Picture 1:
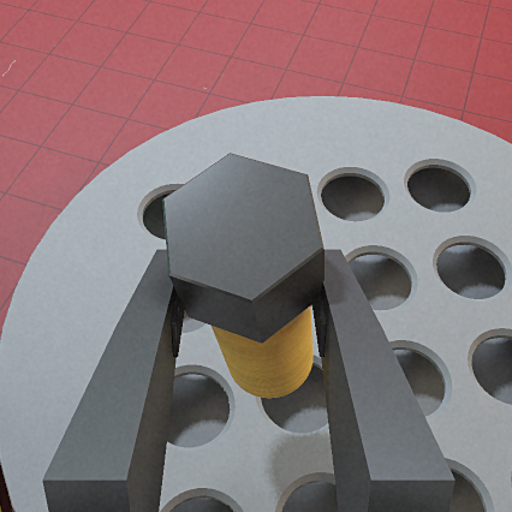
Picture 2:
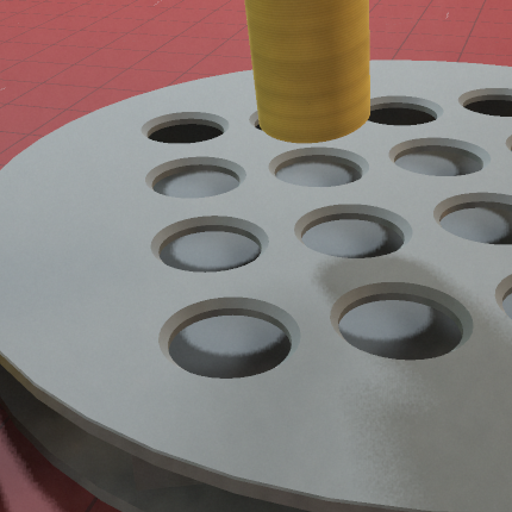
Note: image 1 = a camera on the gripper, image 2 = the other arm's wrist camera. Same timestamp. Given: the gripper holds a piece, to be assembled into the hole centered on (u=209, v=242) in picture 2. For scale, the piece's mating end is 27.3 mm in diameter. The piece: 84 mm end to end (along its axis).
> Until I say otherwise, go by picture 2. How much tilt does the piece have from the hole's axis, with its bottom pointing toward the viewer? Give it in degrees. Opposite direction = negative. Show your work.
Bottom at (314, 114)
20 mm back along its center line: (308, 34)
If it were straight, that would be at (316, 29)
The difference has a component of 3.2 px toward the viewer
At about 1.17 px/mm, that's 3.2 / 1.17 = 2.7 mm
Its rear end leans asin(2.7 / 20) = 8° that way, so its bottom points away from the viewer
Final answer: -8
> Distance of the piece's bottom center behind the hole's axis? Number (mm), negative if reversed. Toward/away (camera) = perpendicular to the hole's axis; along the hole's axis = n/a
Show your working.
Picture 2: bottom at (314, 114), hole at (209, 242)
Picture 1: bottom at (269, 355), hole at (190, 406)
Let g be the gap along the axis, d the offset away from picture 2's camera, and s the offset to the right in picture 2
s ≈ 27.1 mm
In picture 2 it looks 29.7 mm out along the axis: 0.88 g + 0.47 d - 0.03 s = 29.7
In picture 1 it looks 10.5 mm out along the axis: 0.39 g + 0.9 d - 0.21 s = 10.5
Solving: g = 32.6 mm, d = 3.9 mm
Final answer: 3.9
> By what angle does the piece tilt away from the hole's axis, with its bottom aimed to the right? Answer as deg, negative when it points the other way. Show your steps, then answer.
Bottom at (314, 114)
20 mm back along its center line: (308, 34)
If it were straight, that would be at (316, 29)
The difference has a component of 8.5 px to the left
At about 4.37 px/mm, that's 8.5 / 4.37 = 1.9 mm
Its rear end leans asin(1.9 / 20) = 5° that way, so its bottom points to the right
Final answer: 5
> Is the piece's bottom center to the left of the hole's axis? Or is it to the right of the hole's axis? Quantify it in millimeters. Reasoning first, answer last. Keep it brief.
Bottom at (314, 114), hole at (209, 242)
Gap along the axis ≈ 32.8 mm
Pushed straight in, it lands at (310, 233)
Its miss has a component of 100.9 px to the right
Scale that way ≈ 3.72 px/mm
Offset = 100.9 / 3.72 = 27.1 mm
Final answer: 27.1 mm right
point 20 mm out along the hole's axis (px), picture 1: (185, 381)
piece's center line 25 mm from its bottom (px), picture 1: (263, 326)
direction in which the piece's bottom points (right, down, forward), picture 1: [0.10, 0.49, 0.86]
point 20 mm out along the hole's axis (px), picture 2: (205, 172)
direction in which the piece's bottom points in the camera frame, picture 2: [0.14, 0.72, 0.68]
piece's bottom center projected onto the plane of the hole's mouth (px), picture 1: (267, 397)
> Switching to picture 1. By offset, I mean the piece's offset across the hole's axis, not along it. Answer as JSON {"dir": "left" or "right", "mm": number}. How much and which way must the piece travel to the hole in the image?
{"dir": "left", "mm": 27.4}
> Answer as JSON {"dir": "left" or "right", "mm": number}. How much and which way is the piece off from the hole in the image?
{"dir": "right", "mm": 27.4}
